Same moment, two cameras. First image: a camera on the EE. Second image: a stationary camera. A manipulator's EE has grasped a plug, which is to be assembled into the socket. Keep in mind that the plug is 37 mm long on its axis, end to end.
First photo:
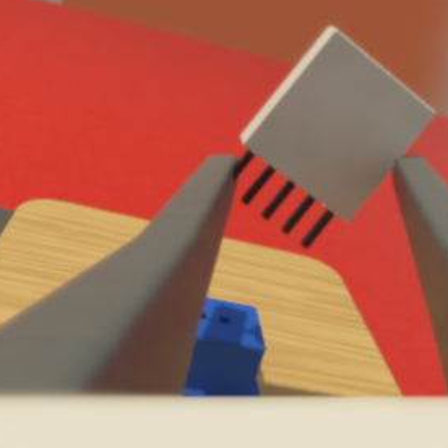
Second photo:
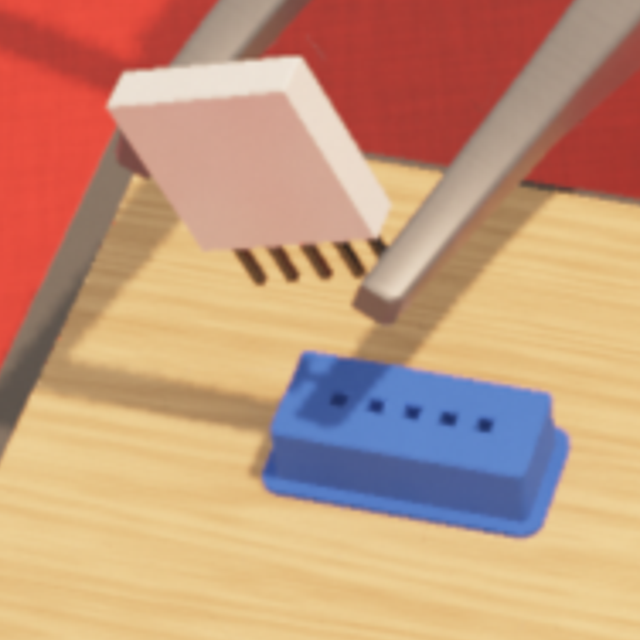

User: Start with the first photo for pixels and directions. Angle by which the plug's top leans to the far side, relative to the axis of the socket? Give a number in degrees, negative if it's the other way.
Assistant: 5
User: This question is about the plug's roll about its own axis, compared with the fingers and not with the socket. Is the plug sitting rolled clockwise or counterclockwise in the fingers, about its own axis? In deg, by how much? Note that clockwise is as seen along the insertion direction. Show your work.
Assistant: Across its leading end, its midline runs from (219, 185) to (306, 247)
Square in the fingers, that would run from (220, 181) to (307, 253)
So it's rolled about 15° counterclockwise
Answer: 15 degrees counterclockwise
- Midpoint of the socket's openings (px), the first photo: (175, 309)
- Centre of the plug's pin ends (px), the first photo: (264, 217)
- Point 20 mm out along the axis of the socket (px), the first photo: (207, 214)
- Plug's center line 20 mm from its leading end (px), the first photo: (329, 136)
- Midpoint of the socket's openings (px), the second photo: (411, 411)
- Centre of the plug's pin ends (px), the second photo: (327, 276)
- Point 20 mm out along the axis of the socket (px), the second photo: (400, 315)
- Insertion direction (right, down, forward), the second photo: [-0.05, 0.68, 0.74]
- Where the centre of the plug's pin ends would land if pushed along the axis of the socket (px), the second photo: (342, 386)
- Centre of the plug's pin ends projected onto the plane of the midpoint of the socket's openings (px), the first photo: (227, 325)
